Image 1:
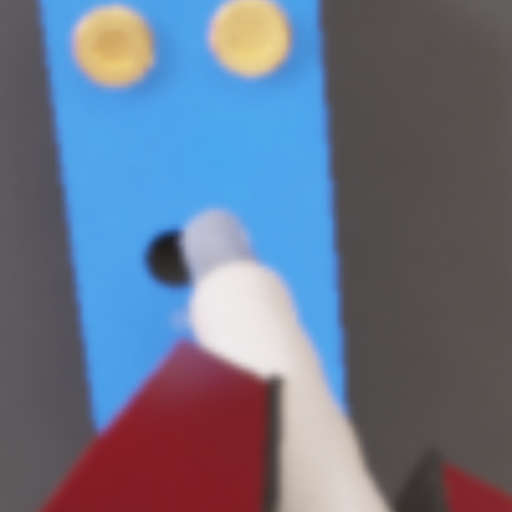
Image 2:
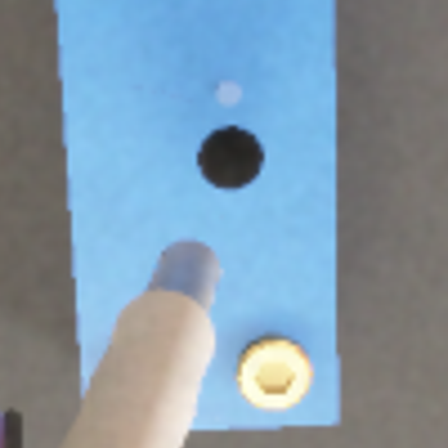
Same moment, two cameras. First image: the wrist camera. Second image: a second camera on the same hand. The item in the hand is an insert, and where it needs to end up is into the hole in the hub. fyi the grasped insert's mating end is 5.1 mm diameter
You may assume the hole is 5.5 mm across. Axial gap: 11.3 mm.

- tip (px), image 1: (214, 239)
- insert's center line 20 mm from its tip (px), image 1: (251, 336)
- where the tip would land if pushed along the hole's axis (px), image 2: (186, 224)
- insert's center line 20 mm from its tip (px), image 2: (154, 362)
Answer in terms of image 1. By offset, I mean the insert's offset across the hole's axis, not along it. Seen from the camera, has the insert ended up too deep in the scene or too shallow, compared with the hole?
Too shallow
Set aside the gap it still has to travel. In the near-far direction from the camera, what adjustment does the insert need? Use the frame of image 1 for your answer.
Move it farther from the camera.
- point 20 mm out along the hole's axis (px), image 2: (240, 234)
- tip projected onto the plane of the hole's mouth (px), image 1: (215, 194)
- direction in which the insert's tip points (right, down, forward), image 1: [-0.17, -0.42, 0.89]
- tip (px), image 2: (188, 269)
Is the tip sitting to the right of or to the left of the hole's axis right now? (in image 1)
right
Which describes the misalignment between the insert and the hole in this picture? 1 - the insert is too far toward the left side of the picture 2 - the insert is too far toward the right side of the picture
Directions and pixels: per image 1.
2
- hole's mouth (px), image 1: (176, 259)
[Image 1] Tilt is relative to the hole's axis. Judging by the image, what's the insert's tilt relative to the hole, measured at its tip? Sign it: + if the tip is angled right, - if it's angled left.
-8°
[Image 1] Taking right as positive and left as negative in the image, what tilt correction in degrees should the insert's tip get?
8°
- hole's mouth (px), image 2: (230, 158)
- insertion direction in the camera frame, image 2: [0.05, -0.42, 0.91]
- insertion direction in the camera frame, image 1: [-0.04, -0.42, 0.91]
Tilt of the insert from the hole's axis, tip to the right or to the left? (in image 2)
right
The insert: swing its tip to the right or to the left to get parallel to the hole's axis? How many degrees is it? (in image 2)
left, 8°
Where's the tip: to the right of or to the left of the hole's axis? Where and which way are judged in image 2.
left
